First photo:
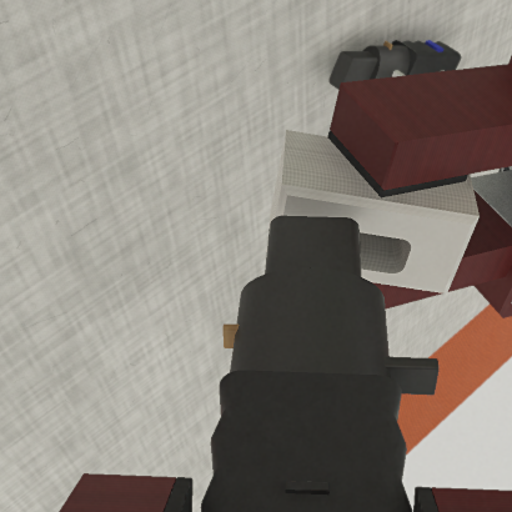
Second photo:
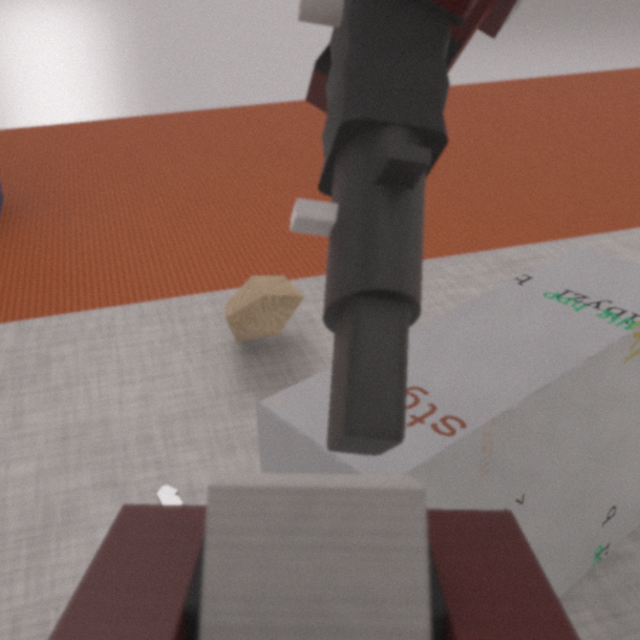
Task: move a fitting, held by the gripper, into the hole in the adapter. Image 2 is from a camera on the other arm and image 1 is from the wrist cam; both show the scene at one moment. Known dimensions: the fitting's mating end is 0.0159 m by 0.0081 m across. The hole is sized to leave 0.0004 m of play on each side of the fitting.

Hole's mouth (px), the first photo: (365, 251)
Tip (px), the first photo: (314, 234)
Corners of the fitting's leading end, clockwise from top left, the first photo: (272, 215), (357, 217), (354, 252), (272, 250)
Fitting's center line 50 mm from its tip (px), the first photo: (307, 454)
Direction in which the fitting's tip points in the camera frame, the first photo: [0.04, -0.61, 0.79]
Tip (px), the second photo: (363, 446)
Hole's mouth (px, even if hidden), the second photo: (303, 490)
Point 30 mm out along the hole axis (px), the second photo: (306, 254)
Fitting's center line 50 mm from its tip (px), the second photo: (380, 126)
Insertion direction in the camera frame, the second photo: [-0.02, 0.95, -0.32]
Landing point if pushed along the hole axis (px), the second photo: (363, 498)
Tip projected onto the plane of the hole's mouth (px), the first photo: (314, 211)

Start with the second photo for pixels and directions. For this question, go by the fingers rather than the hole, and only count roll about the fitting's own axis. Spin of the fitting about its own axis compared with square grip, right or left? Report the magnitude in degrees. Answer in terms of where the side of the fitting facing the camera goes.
0°

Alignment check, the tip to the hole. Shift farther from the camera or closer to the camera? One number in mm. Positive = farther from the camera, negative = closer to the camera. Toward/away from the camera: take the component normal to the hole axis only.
-12

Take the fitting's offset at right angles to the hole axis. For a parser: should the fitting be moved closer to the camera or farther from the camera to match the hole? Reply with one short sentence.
It should be moved closer to the camera.

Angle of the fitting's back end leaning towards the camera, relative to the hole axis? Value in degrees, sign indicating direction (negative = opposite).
-1

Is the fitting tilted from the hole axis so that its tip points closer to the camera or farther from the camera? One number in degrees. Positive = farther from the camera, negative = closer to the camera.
-1

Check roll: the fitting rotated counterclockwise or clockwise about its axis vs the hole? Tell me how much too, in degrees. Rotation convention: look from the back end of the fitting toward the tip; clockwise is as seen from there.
Counterclockwise, 9°

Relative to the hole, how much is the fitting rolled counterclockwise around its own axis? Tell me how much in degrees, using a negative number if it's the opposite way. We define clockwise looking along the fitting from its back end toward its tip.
9

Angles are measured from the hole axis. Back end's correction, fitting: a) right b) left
b

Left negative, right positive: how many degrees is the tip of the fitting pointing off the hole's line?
-4°

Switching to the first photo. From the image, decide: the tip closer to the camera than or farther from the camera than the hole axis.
Closer

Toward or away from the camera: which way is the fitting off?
Toward the camera
